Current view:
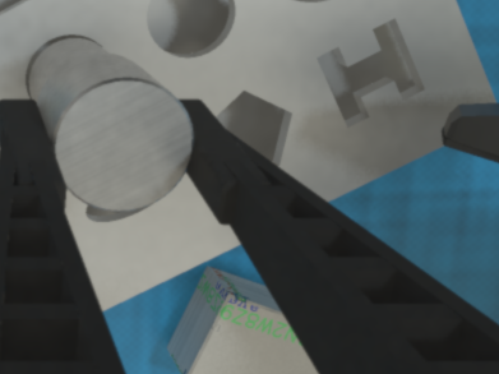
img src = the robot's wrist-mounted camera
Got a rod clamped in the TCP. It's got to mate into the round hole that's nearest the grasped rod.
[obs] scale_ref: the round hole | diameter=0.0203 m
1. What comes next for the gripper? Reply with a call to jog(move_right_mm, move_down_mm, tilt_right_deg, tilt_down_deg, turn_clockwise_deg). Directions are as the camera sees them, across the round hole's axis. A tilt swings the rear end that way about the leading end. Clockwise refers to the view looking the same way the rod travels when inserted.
jog(-0.2, 0.0, 0, 0, 0)
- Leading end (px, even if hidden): (72, 80)
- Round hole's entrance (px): (69, 78)
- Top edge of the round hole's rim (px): (71, 34)
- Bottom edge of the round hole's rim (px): (67, 120)
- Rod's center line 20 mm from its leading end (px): (90, 103)
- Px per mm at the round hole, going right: 4.4
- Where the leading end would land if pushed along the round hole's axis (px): (70, 78)
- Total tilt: 0°
